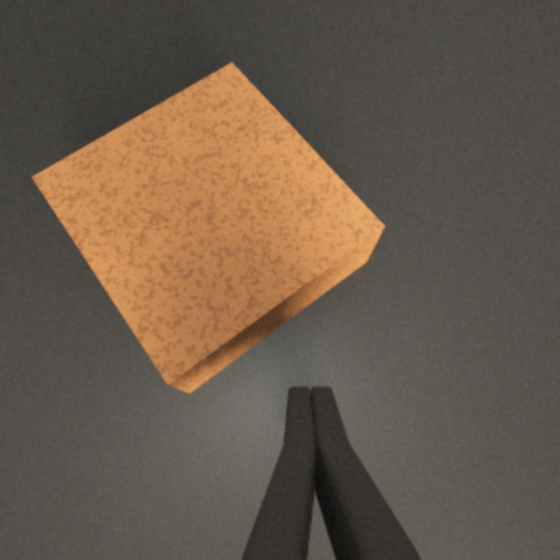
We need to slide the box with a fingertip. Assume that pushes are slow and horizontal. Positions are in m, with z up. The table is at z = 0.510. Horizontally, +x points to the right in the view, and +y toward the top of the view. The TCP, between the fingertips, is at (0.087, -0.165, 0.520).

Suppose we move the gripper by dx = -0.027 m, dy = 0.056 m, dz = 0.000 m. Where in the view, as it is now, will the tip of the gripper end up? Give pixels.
(235, 261)

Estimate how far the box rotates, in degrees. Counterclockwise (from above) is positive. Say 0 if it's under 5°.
0

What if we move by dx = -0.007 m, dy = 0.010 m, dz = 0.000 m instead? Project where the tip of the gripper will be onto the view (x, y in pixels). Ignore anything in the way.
(287, 382)

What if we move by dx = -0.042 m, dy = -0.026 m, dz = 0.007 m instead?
(173, 500)
